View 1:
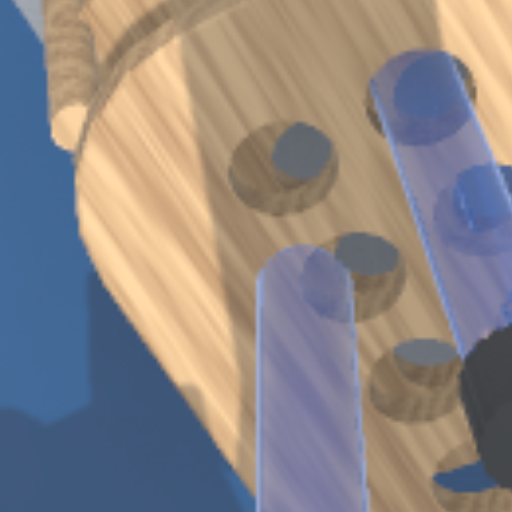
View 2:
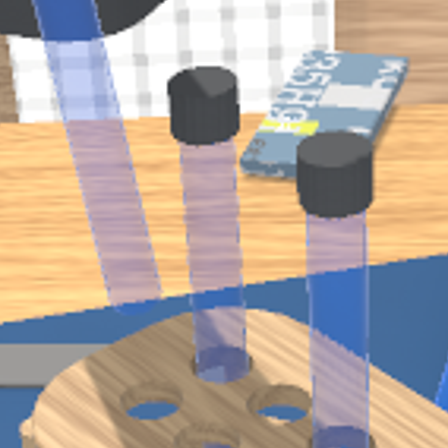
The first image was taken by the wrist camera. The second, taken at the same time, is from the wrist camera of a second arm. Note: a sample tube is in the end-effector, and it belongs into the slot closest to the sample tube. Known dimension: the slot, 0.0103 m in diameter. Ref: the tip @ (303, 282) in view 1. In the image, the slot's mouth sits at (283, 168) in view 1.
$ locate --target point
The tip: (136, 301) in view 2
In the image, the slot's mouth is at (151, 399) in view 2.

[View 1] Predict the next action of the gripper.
Tilt the sample tube's back end 6 deg to the right and 2 deg away from the viewer, pivoting on its tip. Then guide it straight in.
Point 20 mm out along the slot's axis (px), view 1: (313, 289)
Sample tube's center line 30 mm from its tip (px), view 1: (312, 505)
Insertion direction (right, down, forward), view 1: [-0.05, -0.46, 0.89]
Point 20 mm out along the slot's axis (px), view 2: (141, 295)
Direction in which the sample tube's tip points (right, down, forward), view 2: [0.24, 0.81, 0.54]
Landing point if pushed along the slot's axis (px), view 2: (146, 400)
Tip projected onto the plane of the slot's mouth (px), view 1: (276, 168)
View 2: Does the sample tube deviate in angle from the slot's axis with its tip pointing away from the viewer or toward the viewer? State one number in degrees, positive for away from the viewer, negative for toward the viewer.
0
